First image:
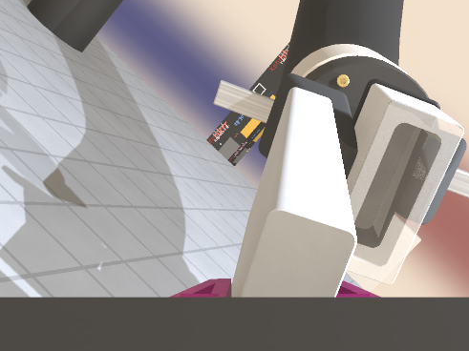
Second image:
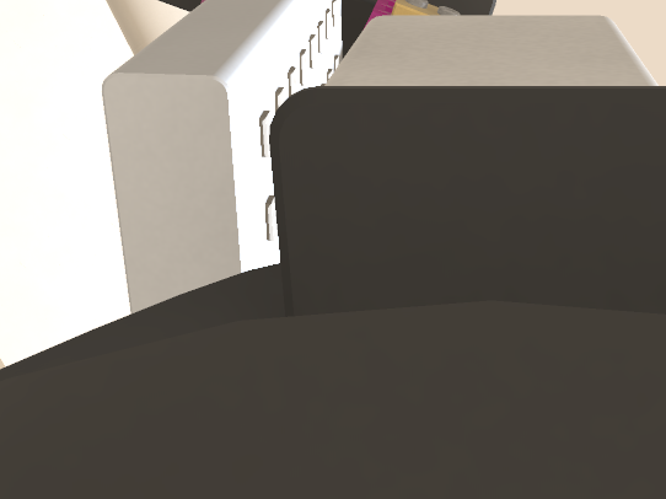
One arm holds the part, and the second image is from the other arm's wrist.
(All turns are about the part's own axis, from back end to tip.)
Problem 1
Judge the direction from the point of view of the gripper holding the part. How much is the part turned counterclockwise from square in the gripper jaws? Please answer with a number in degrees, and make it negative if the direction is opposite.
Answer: -18
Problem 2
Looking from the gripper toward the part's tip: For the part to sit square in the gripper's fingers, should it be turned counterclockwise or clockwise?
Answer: counterclockwise
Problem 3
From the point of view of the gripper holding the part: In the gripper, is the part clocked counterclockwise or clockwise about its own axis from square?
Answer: clockwise
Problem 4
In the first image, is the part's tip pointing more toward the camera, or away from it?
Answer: away
